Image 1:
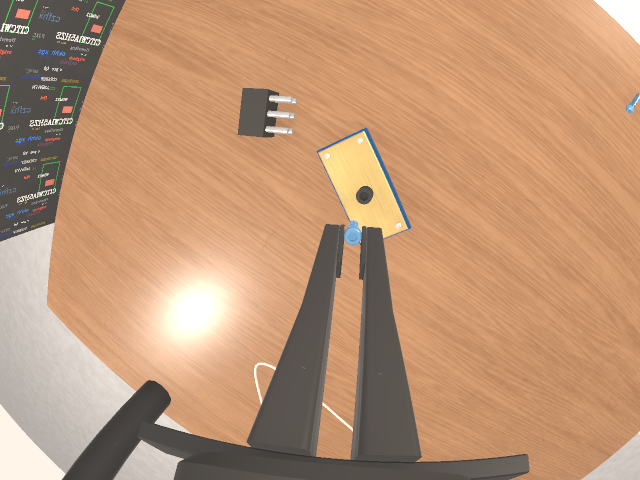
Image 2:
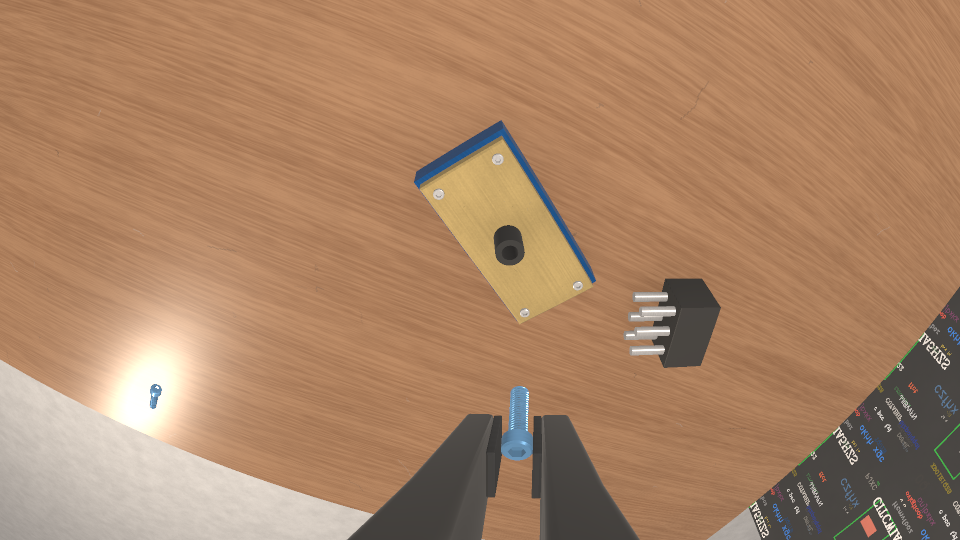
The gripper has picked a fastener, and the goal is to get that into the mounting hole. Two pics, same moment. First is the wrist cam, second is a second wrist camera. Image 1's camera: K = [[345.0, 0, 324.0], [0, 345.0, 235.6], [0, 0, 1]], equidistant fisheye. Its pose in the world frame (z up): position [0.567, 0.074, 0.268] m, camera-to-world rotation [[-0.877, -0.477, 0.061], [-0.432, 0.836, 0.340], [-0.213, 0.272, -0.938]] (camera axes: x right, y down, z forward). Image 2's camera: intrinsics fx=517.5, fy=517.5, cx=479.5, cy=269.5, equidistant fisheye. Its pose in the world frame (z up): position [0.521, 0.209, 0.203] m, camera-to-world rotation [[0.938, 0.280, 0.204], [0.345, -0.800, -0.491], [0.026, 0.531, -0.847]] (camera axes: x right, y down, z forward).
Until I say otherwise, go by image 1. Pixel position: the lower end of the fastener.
[353, 225]
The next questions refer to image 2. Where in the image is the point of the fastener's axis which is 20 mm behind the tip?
[516, 450]
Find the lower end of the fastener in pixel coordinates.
[519, 392]
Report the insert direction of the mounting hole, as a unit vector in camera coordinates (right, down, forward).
[-0.03, -0.53, 0.85]
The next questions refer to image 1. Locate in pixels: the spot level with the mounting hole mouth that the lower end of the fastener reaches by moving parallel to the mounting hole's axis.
[367, 198]
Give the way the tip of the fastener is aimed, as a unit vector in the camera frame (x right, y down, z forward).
[0.10, -0.29, 0.95]
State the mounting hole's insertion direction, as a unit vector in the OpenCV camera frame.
[0.21, -0.27, 0.94]
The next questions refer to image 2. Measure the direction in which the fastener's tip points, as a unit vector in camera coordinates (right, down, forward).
[0.09, -0.53, 0.84]
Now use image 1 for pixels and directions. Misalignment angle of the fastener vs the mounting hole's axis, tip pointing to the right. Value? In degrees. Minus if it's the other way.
-7
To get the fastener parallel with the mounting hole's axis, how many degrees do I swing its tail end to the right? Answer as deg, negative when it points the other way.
-7
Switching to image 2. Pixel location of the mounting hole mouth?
[510, 253]
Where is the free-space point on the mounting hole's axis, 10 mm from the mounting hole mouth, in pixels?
[512, 266]
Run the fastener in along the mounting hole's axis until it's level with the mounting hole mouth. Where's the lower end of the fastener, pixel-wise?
[502, 249]
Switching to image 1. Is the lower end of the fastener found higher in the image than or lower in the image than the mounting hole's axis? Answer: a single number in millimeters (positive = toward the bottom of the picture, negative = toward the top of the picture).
1.7
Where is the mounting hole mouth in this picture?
[363, 196]
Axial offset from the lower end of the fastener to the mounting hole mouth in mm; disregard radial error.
75.7 mm
